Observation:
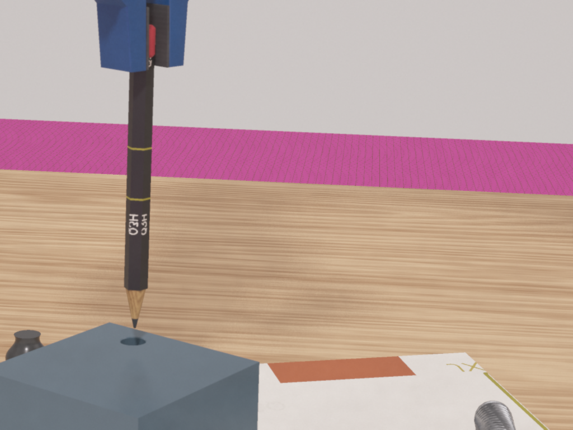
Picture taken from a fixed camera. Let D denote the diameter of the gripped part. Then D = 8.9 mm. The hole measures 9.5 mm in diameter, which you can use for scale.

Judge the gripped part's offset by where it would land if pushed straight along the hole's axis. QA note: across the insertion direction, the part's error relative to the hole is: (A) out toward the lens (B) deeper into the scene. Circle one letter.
A
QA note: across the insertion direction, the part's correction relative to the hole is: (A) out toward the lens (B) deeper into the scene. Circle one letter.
B
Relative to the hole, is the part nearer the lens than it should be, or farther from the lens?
Nearer
